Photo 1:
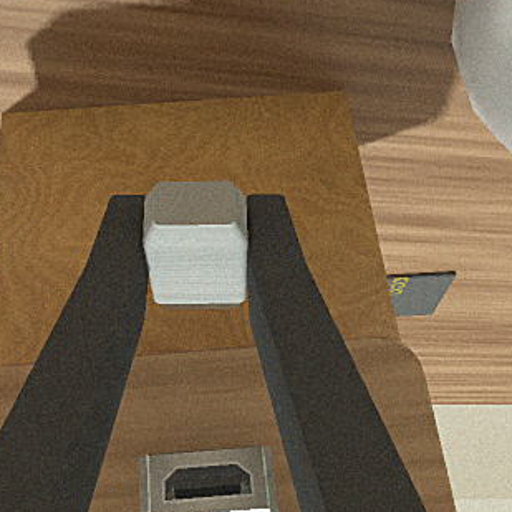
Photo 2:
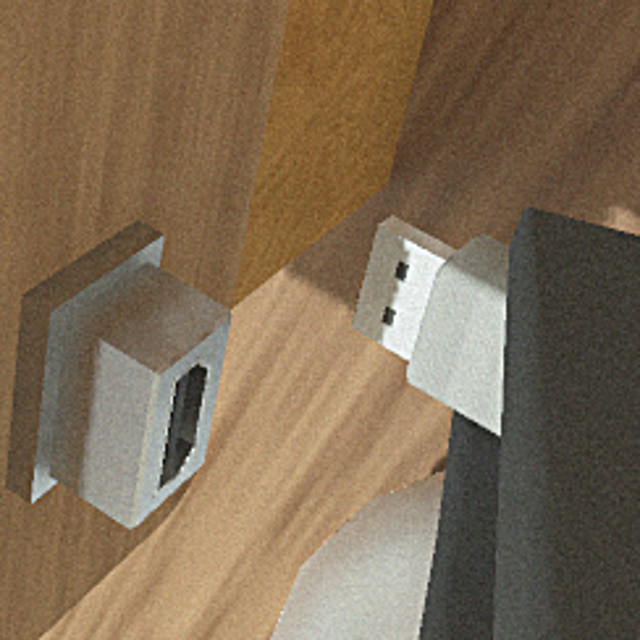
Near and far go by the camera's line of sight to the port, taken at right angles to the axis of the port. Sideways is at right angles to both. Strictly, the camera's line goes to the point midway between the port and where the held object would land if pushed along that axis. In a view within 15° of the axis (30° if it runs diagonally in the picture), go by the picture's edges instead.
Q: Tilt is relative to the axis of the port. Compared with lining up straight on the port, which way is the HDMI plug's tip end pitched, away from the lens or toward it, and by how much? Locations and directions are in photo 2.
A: Away from the lens, 2°
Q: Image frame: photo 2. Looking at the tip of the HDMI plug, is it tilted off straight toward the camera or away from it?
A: Away
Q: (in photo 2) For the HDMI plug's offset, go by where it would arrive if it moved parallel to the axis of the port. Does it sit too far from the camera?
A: Yes.
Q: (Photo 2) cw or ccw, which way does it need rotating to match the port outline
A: ccw
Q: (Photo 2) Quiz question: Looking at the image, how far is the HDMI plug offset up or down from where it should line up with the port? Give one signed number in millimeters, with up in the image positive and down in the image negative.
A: +22 mm
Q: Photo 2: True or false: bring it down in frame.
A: True
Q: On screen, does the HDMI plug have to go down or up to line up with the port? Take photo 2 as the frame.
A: Down
